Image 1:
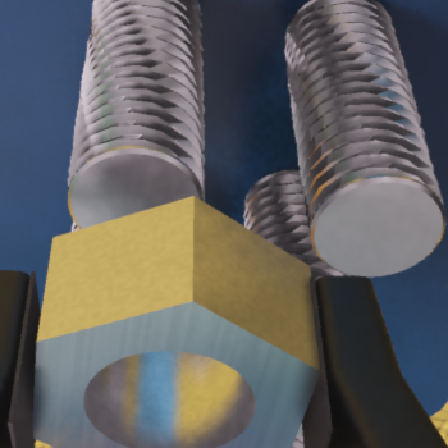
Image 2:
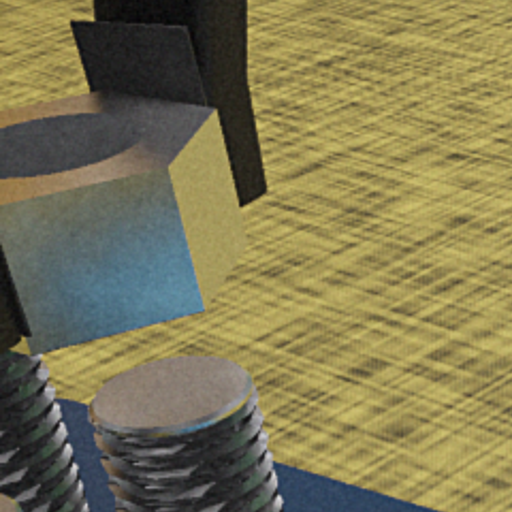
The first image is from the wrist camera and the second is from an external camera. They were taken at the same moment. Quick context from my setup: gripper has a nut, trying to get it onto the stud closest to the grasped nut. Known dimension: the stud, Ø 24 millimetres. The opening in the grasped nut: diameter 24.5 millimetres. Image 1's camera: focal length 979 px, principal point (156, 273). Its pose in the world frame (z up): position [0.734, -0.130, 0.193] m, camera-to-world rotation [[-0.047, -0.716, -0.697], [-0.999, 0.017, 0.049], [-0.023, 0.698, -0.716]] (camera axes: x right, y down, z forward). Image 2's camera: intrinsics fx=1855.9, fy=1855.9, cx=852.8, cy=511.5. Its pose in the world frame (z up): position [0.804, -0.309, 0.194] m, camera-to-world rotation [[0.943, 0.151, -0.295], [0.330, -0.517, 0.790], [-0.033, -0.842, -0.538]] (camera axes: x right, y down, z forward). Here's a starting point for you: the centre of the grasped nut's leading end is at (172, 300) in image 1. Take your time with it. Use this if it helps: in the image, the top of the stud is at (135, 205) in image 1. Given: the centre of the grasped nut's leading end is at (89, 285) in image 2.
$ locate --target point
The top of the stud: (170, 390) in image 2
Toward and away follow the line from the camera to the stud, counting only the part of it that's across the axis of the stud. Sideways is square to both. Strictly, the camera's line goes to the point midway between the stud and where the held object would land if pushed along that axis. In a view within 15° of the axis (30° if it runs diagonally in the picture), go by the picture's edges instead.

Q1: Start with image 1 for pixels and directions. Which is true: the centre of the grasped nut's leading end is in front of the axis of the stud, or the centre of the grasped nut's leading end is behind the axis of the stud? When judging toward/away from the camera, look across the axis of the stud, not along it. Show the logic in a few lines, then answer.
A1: Image 1: leading end at (172, 300), stud at (135, 205)
Image 2: leading end at (89, 285), stud at (170, 390)
Let g be the gap along the axis, d the offset away from image 1's camera, and s the offset to the right in image 1
s ≈ 6.6 mm
In image 1 it looks 14.5 mm out along the axis: 0.65 g + 0.76 d - 0.02 s = 14.5
In image 2 it looks 16.4 mm out along the axis: 0.9 g + 0.32 d - 0.3 s = 16.4
Solving: g = 19.5 mm, d = 2.6 mm
=> Behind
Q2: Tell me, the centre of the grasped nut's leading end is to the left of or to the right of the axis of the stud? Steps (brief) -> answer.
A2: Leading end at (172, 300), stud at (135, 205)
Gap along the axis ≈ 19.5 mm
Pushed straight on, it lands at (174, 218)
Its miss has a component of 39.1 px to the right
Scale that way ≈ 5.89 px/mm
Offset = 39.1 / 5.89 = 6.6 mm
=> Right
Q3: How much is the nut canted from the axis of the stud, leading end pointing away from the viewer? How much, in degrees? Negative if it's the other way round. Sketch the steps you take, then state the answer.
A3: Leading end at (172, 300)
20 mm back along its center line: (169, 403)
If it were straight, that would be at (171, 402)
The difference has a component of 2.1 px away from the viewer
At about 4.4 px/mm, that's 2.1 / 4.4 = 0.5 mm
Its rear end leans asin(0.5 / 20) = 1° that way, so its leading end points toward the viewer
=> -1
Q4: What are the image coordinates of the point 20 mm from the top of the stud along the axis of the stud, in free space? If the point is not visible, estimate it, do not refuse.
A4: (130, 289)
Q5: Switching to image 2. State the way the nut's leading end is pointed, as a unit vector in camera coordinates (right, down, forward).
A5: [0.05, 0.85, 0.52]
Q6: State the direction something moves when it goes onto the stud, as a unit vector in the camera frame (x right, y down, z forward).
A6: [0.03, 0.84, 0.54]
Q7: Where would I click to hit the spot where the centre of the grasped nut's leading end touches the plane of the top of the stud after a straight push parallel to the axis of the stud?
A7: (124, 408)
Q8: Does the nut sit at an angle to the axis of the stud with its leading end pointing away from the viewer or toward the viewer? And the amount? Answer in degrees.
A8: Toward, 1°
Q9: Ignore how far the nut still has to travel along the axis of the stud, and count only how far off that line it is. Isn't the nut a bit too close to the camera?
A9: Yes
